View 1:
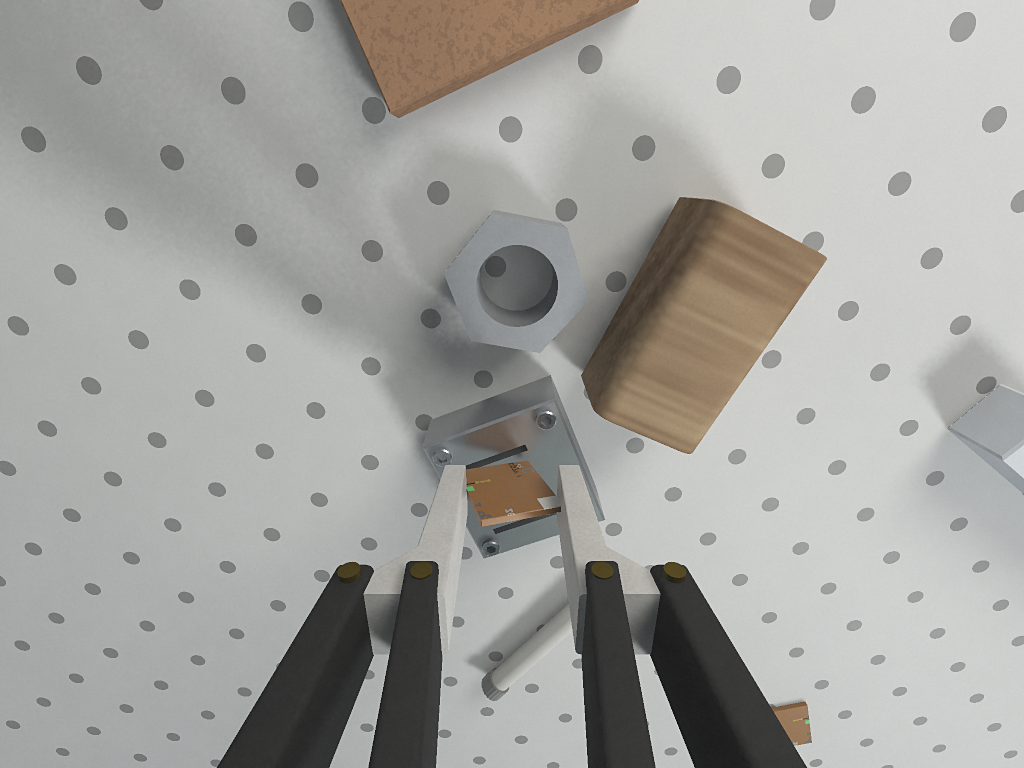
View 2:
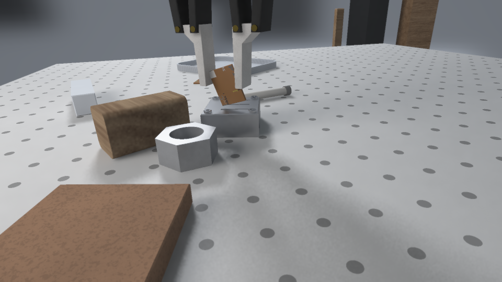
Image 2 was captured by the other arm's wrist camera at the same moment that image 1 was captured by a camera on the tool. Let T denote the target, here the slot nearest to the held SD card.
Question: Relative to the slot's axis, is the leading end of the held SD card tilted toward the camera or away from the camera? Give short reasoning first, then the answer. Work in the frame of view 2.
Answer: If it were straight, the held SD card would be seen about 74° from end-on
It's seen about 77° from end-on
Its rear end leans 77 - 74 = 3° away from the camera, so its leading end points toward the camera
Answer: toward
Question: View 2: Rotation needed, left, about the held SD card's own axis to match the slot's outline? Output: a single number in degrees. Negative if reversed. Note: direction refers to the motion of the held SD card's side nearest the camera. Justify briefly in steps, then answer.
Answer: Across its leading end, its midline runs from [223, 105] to [245, 100]
Matched to the slot, that would run from [221, 107] to [247, 98]
So it's rolled about 22° left
Answer: -22
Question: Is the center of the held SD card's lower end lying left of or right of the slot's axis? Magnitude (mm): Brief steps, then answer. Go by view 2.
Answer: Leading end at [234, 103], slot at [234, 109]
Gap along the axis ≈ 5.5 mm
Pushed straight in, it lands at [234, 109]
Its miss has a component of 0.0 px right
Scale that way ≈ 1.15 px/mm
Offset = 0.0 / 1.15 = 0.0 mm
Answer: 0.0 mm
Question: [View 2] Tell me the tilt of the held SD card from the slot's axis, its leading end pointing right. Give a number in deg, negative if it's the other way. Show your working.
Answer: Leading end at [234, 103]
30 mm back along its center line: [220, 70]
If it were straight, that would be at [232, 67]
The difference has a component of 11.5 px left
At about 1.21 px/mm, that's 11.5 / 1.21 = 9.5 mm
Its rear end leans asin(9.5 / 30) = 18° that way, so its leading end points right
Answer: 18
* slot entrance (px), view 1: [493, 458]
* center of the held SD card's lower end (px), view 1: [493, 467]
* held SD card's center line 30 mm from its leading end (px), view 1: [521, 512]
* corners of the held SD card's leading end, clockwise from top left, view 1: [458, 470], [527, 460], [527, 465], [458, 476]
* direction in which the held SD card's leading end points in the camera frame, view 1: [-0.29, -0.25, 0.92]
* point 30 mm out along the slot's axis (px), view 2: [232, 74]
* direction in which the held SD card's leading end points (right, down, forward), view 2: [0.35, 0.86, 0.36]
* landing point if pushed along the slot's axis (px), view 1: [494, 459]
